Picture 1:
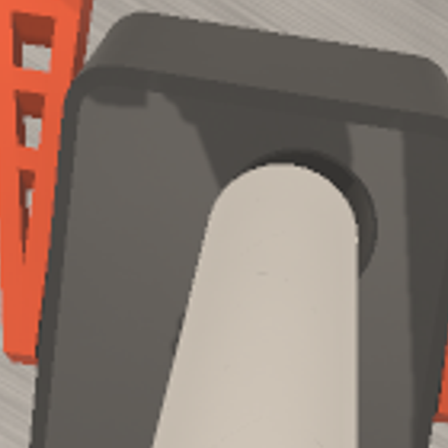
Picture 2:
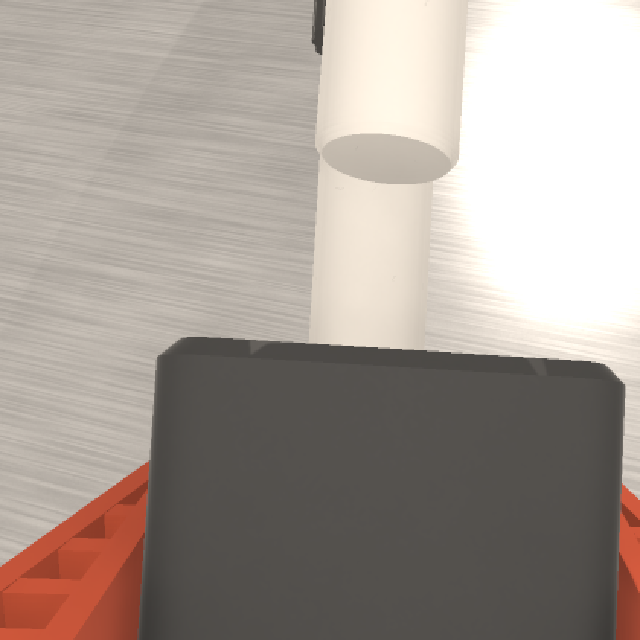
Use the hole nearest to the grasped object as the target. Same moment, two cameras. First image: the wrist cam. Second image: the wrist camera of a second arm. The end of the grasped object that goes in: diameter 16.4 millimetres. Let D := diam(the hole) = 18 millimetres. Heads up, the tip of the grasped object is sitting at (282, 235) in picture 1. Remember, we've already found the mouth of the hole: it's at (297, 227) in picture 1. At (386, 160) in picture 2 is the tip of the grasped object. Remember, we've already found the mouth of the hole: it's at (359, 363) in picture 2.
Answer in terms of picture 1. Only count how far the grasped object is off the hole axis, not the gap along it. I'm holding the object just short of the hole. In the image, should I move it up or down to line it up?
down
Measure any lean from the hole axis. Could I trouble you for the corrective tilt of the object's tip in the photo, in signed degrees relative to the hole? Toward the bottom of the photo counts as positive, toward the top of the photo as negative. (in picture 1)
+3°
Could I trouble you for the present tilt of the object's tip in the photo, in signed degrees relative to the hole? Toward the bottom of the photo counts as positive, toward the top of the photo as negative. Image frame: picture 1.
-3°
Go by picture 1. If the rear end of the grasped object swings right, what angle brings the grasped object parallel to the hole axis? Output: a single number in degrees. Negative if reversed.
1
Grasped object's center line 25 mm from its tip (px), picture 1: (274, 305)
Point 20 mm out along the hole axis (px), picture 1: (296, 267)
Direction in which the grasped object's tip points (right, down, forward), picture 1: [-0.04, -0.41, 0.91]
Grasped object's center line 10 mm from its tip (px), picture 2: (392, 77)
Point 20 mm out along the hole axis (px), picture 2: (368, 195)
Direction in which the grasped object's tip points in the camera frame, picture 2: [-0.05, 0.99, -0.12]
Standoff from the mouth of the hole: 23.0 mm
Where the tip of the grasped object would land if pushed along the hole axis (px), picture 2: (376, 359)
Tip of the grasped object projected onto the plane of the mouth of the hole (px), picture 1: (285, 192)
